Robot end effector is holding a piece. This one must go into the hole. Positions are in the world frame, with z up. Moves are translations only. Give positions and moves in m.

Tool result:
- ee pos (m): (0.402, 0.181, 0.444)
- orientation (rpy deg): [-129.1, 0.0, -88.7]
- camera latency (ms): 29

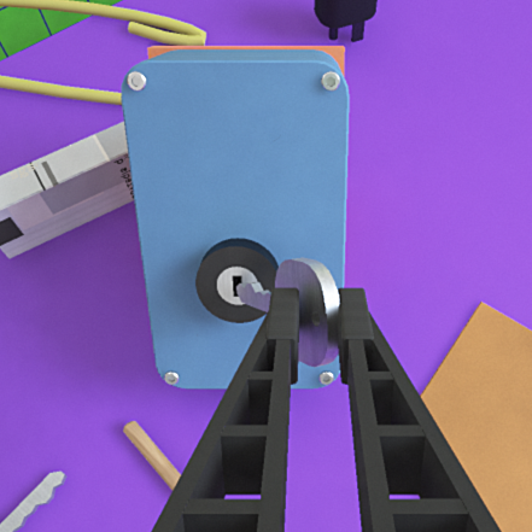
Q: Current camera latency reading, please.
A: 29 ms
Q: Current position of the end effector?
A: (0.402, 0.181, 0.444)
